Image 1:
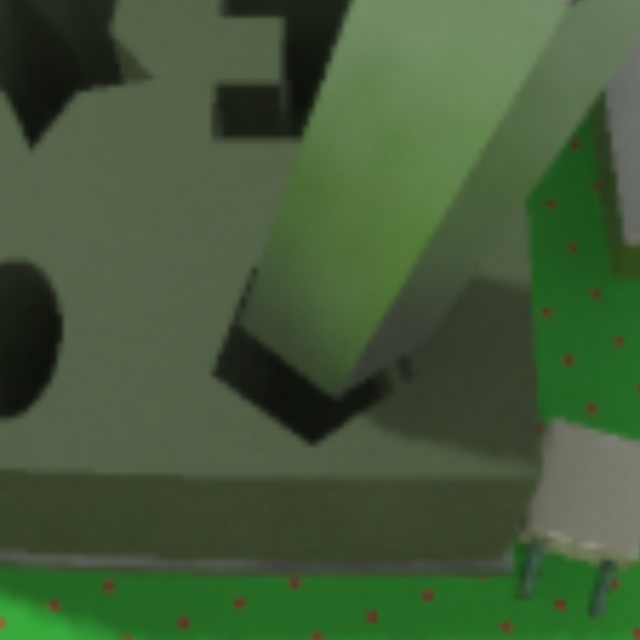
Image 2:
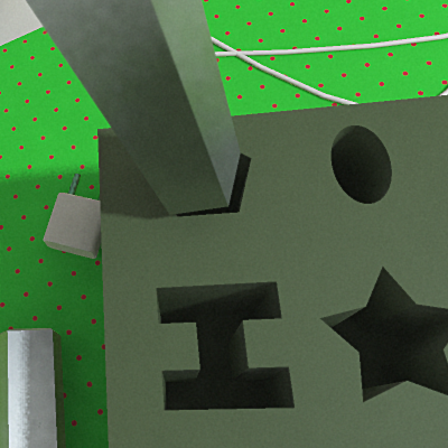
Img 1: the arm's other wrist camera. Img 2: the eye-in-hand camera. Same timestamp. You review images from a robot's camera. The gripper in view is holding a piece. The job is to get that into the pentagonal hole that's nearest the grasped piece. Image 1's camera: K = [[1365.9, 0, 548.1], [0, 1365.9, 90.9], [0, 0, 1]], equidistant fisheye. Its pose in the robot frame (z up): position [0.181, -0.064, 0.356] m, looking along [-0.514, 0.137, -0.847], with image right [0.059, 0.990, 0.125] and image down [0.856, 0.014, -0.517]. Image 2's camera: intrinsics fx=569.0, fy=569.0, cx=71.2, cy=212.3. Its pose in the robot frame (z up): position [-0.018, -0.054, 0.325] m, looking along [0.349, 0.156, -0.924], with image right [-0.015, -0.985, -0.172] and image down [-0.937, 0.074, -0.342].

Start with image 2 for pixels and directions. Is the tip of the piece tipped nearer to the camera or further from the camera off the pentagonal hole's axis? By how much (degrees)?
2° further
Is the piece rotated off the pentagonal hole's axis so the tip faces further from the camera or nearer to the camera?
further
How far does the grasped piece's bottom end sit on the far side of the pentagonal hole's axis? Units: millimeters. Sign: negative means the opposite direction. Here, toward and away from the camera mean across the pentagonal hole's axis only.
-4.8
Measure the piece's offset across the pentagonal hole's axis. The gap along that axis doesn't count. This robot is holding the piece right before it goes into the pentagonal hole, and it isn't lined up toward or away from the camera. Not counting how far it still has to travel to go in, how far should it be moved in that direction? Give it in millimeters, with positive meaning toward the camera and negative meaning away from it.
-4.8 mm
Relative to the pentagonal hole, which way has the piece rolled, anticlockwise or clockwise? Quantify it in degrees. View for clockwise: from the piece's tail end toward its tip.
0°
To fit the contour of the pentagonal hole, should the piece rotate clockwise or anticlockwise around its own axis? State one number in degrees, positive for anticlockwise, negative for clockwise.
0
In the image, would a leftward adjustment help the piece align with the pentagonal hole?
No
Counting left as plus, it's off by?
3.6 mm
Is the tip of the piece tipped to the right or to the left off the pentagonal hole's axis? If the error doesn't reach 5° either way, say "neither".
right
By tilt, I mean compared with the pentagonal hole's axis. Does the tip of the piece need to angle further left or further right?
Further left
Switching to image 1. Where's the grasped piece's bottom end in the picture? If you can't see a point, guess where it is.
(333, 305)
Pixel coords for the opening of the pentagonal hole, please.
(313, 345)
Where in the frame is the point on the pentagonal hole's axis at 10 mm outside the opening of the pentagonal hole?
(311, 327)
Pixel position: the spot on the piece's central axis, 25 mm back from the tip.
(358, 254)
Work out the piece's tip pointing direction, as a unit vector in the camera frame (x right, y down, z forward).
[-0.32, 0.50, 0.80]
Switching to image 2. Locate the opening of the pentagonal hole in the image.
(203, 176)
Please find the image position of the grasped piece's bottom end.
(195, 175)
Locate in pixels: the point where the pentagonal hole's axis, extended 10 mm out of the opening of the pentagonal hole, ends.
(204, 166)
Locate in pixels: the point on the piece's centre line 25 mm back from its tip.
(183, 149)
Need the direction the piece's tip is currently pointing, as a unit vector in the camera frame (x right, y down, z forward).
[0.36, 0.32, 0.87]
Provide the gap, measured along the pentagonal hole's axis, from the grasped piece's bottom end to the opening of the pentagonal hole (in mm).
11.6
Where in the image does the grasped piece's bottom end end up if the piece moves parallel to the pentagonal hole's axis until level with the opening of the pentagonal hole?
(194, 186)
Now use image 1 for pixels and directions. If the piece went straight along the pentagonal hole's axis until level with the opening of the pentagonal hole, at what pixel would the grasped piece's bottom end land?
(334, 326)
